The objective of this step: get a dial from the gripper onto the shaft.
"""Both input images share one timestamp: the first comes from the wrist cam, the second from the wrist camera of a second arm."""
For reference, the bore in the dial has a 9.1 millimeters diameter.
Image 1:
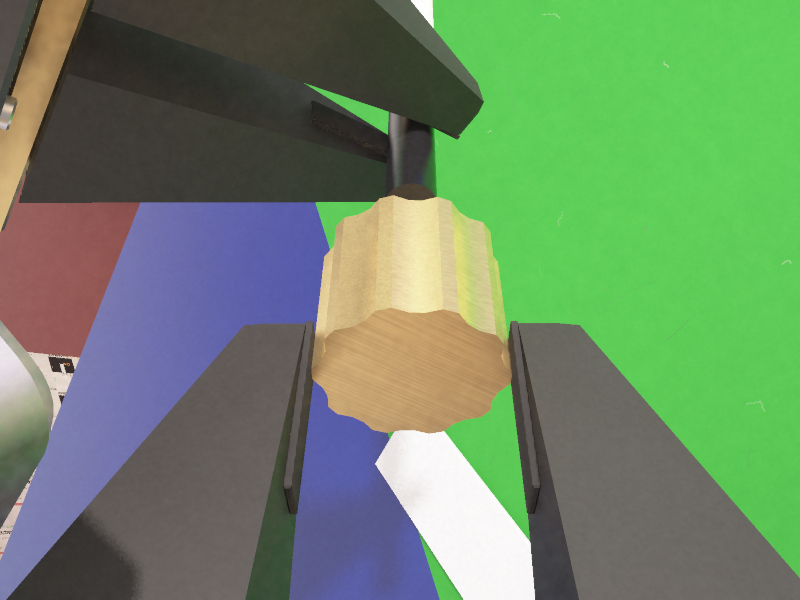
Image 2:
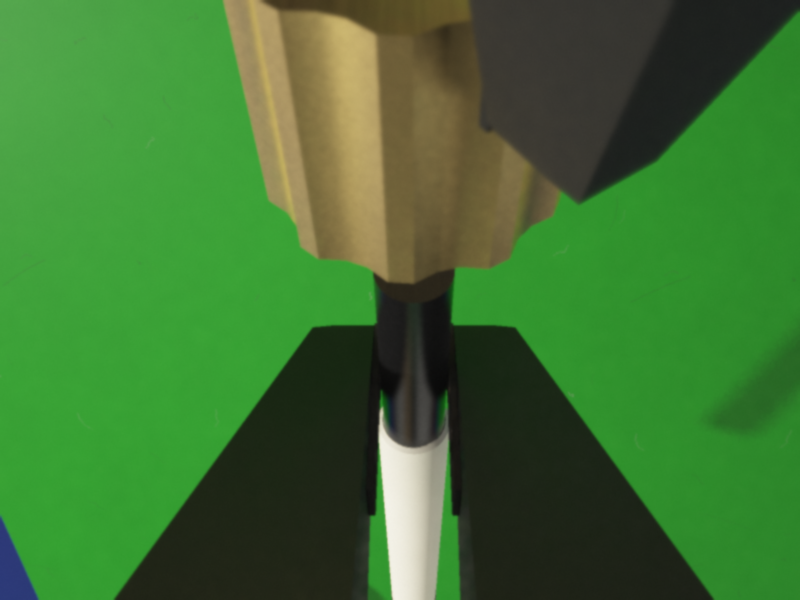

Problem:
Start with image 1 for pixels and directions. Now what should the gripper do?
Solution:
It's lined up and straight, so guide it straight on.
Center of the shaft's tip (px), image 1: [411, 205]
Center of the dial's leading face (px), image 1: [411, 264]
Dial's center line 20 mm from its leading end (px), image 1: [412, 363]
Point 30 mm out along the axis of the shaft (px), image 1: [411, 338]
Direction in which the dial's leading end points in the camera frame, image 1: [-0.01, -0.71, 0.70]
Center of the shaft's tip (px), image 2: [413, 269]
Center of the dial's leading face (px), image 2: [414, 167]
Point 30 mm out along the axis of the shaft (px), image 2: [413, 12]
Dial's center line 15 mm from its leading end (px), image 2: [413, 16]
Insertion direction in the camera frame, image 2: [0.00, 0.59, 0.81]
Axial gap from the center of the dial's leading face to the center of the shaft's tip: 14.7 mm
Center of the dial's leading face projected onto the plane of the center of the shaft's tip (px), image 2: [414, 269]
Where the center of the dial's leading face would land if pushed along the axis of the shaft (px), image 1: [411, 205]
